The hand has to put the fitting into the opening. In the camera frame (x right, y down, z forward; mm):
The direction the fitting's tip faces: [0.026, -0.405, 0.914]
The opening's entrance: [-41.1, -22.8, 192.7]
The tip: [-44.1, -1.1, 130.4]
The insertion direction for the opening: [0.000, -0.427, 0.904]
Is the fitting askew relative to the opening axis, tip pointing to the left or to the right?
right

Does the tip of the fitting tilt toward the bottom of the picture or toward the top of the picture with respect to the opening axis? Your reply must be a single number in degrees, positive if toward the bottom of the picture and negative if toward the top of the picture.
1.4

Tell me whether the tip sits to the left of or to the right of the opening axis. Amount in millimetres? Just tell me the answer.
left, 3.0 mm

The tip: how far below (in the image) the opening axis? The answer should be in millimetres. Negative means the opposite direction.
-6.9
